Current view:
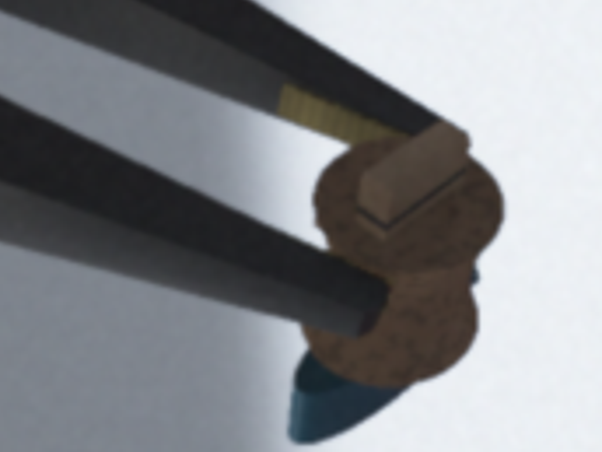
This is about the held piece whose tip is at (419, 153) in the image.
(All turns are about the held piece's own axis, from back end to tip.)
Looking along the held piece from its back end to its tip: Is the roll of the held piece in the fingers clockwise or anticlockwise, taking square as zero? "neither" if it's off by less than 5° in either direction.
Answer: Anticlockwise
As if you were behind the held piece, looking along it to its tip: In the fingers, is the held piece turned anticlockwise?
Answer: Yes
